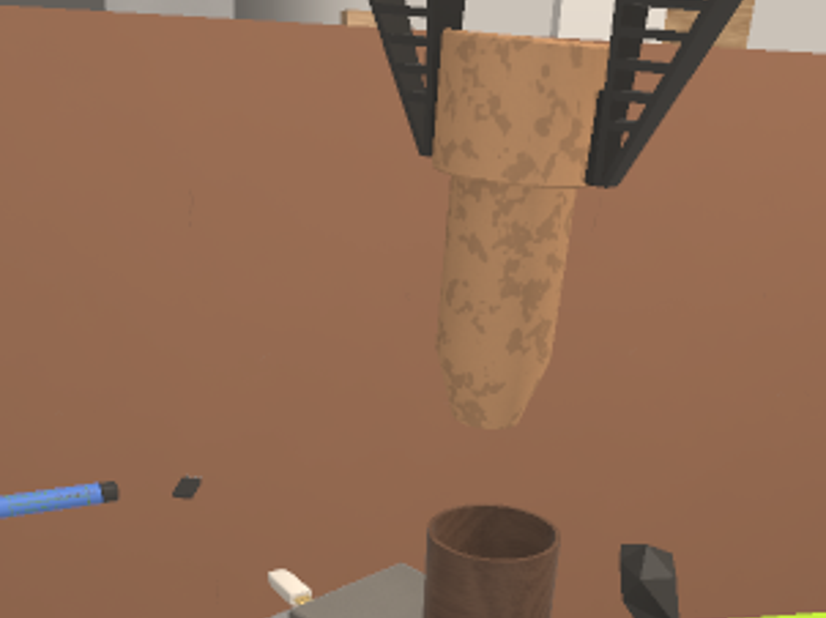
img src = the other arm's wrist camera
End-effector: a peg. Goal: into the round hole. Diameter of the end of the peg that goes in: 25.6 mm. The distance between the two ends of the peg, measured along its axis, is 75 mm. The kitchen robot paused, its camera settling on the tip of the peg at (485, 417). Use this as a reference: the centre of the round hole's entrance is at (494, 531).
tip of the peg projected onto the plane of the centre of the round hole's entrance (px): (475, 539)
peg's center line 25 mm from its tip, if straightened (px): (494, 305)
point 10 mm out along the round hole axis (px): (497, 494)
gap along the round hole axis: 31.1 mm
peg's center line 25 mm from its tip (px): (498, 306)
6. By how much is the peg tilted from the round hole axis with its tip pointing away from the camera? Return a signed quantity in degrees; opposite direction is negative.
1
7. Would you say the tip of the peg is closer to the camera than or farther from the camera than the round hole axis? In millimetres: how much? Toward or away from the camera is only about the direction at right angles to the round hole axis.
5.4 mm closer
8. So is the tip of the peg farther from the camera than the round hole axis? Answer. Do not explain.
no
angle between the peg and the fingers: 0 degrees
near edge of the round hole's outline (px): (492, 558)
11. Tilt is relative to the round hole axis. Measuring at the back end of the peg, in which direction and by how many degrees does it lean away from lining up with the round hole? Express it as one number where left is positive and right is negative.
-2°
